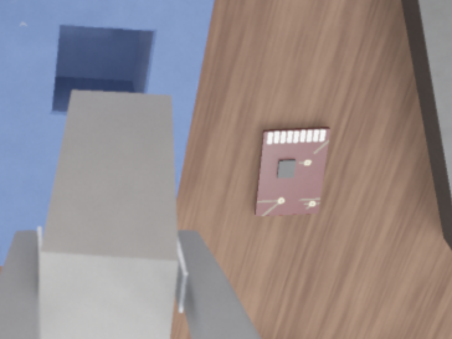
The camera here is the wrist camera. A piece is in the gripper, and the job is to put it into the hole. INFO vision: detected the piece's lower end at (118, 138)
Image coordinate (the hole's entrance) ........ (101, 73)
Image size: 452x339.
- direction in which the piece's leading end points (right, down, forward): [0.12, -0.53, 0.84]
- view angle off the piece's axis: 24 degrees

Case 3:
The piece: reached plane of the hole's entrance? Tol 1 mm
no
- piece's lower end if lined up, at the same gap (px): (112, 132)
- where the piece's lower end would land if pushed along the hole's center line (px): (107, 78)

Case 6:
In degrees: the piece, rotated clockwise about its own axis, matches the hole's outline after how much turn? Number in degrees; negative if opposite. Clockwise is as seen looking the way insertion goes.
+4

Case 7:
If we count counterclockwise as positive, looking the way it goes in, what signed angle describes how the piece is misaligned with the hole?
4°

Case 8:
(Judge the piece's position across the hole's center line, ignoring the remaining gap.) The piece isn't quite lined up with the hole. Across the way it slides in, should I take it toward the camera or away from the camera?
toward

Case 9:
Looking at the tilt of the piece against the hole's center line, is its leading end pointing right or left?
right

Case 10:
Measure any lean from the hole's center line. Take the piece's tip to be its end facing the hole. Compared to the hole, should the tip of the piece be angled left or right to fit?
Left.

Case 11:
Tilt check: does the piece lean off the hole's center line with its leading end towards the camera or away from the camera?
away

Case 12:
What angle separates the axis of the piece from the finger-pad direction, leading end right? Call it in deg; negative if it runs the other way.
+7
